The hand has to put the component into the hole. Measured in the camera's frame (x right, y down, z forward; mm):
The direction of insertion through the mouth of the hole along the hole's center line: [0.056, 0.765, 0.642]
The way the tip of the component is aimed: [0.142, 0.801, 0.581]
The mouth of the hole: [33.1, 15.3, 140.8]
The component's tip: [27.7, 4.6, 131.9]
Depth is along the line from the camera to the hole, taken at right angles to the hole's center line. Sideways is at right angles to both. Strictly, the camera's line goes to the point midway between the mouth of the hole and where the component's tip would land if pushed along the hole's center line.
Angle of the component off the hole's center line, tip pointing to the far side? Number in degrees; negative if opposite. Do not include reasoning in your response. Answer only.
-3
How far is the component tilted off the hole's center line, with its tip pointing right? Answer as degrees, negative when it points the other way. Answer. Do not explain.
6
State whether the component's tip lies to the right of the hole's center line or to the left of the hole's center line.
left
